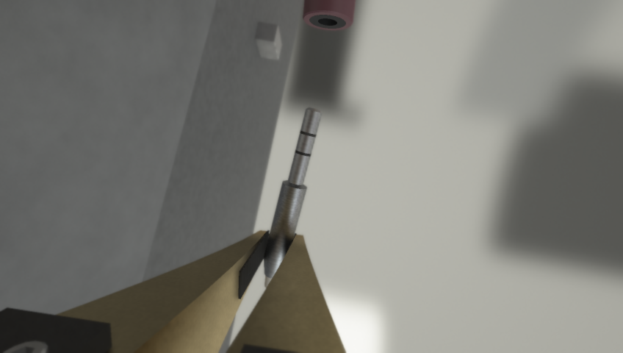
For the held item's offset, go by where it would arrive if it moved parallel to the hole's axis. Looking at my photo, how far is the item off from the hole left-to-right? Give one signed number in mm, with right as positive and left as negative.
-1.4 mm
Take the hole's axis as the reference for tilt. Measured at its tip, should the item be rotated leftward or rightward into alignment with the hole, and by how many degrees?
Leftward, 9°
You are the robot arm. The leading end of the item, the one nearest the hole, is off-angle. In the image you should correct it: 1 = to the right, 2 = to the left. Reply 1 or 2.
2
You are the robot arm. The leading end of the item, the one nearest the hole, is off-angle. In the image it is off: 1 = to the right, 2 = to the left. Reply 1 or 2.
1
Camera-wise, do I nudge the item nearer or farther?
nearer
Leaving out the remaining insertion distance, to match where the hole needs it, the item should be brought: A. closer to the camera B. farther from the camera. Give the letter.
A
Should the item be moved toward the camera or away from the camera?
toward the camera
